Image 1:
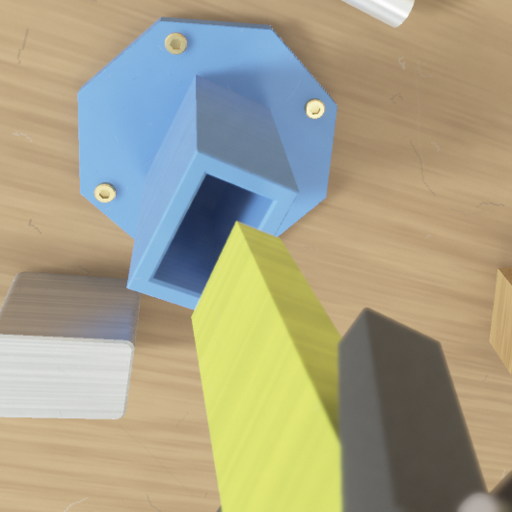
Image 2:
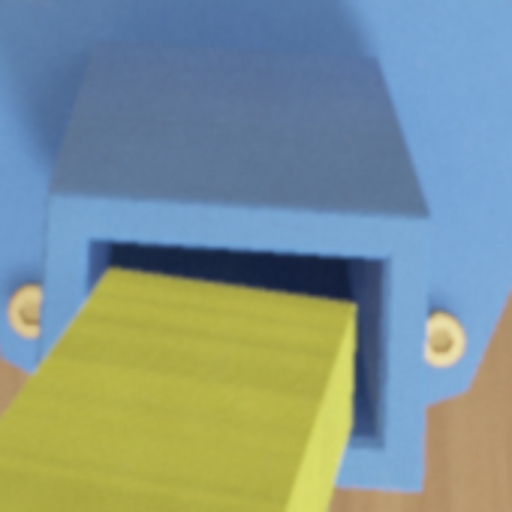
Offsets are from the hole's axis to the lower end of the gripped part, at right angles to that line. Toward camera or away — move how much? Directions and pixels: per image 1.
2 mm toward the camera.
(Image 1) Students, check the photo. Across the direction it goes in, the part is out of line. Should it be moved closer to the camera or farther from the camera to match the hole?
Closer
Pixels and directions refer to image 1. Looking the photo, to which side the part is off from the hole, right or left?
Right
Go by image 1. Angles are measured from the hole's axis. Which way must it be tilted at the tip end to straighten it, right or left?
right
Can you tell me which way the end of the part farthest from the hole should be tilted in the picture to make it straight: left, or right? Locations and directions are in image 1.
Left
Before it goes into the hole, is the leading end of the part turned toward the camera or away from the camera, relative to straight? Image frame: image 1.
away
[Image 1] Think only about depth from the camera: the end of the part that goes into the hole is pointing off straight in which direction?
Away from the camera
